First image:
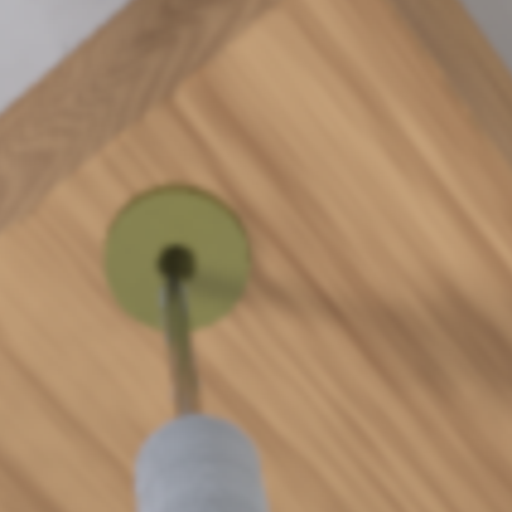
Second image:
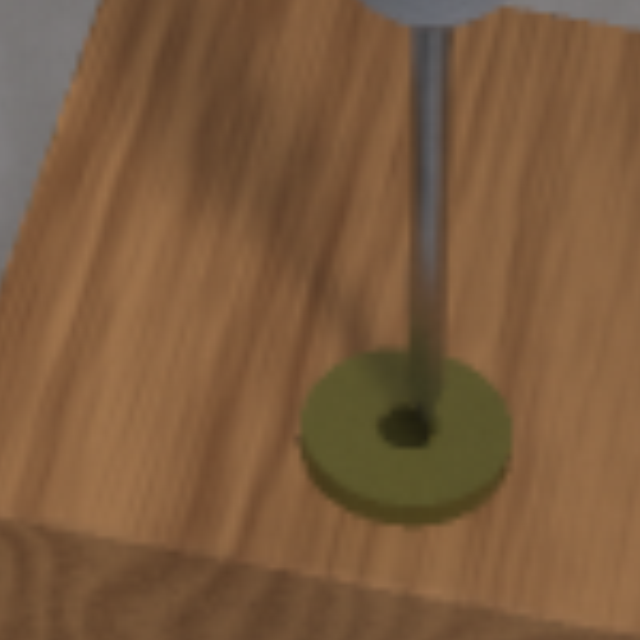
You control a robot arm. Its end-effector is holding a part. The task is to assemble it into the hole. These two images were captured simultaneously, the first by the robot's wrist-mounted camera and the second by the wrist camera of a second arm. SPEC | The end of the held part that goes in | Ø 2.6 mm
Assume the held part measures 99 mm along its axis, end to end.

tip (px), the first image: (169, 275)
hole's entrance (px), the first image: (176, 264)
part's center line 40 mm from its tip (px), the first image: (198, 478)
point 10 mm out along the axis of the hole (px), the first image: (174, 311)
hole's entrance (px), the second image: (407, 425)
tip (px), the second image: (425, 423)
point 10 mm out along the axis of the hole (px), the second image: (419, 323)
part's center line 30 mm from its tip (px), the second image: (431, 83)
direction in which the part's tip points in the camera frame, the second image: [0.00, 0.73, 0.69]
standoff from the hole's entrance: 0.0002 m
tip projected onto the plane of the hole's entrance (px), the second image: (425, 424)
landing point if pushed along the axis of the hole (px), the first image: (169, 274)
